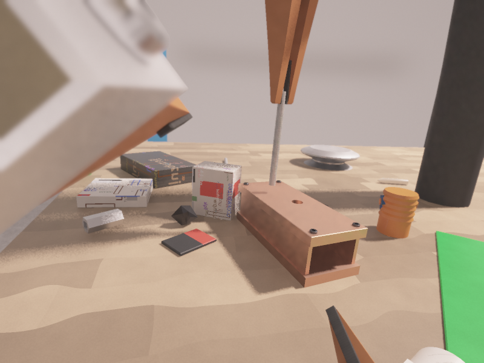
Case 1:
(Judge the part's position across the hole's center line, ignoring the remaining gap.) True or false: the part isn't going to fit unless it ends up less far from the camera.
True
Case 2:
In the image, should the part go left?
No
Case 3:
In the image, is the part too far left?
Yes
